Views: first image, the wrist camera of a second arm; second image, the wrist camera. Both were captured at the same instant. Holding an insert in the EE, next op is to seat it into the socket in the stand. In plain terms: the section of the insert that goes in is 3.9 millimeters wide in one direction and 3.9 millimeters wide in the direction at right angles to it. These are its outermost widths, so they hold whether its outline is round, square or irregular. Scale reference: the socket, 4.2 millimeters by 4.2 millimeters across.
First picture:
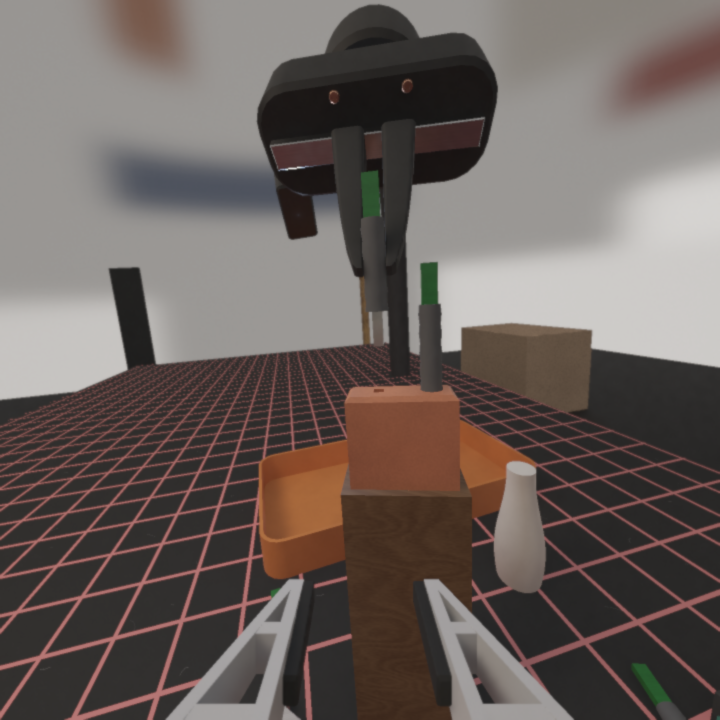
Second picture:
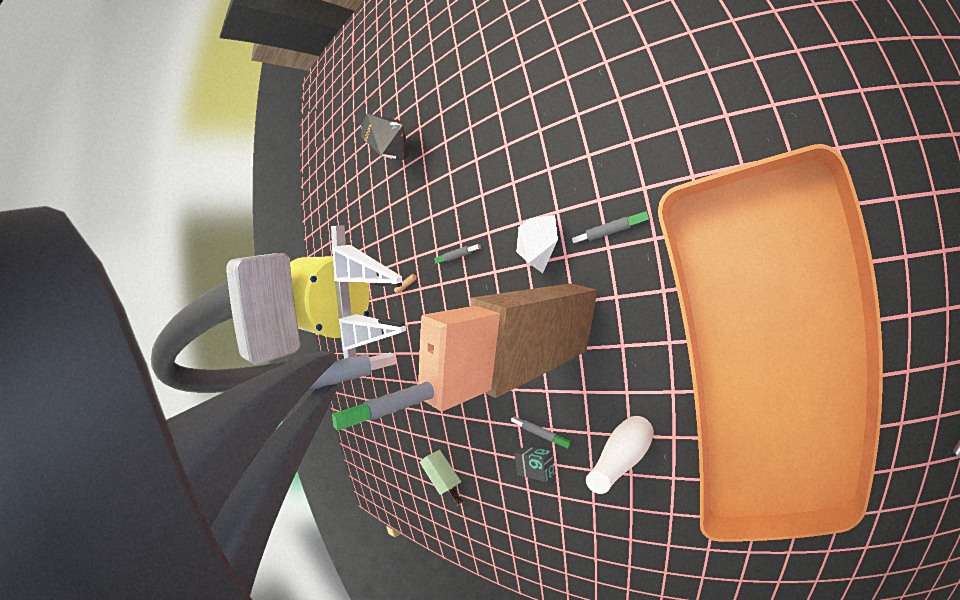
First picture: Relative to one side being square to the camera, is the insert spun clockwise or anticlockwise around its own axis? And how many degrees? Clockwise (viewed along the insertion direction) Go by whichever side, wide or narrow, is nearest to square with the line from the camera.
Unclear from this view: probably between 43° clockwise and 4° anticlockwise. A closer look or another angle would help.
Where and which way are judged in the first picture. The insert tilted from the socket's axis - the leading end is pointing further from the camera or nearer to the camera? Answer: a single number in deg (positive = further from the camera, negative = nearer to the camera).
0
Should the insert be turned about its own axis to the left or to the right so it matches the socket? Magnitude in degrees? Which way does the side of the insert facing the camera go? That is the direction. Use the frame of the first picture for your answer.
Hard to tell from this view: somewhere between 29° left and 9° right. I'd look again from closer, or from another side.
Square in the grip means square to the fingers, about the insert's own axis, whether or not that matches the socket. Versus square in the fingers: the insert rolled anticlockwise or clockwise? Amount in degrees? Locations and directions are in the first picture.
Can't tell exactly from this view: probably between 28° clockwise and 10° anticlockwise. I'd look again from closer, or from another side.
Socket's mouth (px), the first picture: (378, 390)
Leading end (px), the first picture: (378, 345)
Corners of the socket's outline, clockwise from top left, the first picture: (373, 389), (384, 388), (383, 392), (373, 392)
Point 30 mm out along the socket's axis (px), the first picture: (375, 316)
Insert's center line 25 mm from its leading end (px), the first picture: (375, 279)
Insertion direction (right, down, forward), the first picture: [0.06, 0.98, 0.16]
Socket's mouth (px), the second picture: (430, 348)
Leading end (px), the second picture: (393, 358)
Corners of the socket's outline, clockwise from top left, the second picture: (427, 342), (434, 345), (433, 354), (427, 351)
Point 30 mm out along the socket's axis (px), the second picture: (372, 363)
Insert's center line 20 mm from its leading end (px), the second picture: (351, 368)
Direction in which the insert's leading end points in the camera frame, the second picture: [0.65, -0.11, 0.75]
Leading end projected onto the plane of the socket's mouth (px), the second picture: (427, 349)
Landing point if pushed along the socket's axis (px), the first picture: (381, 392)
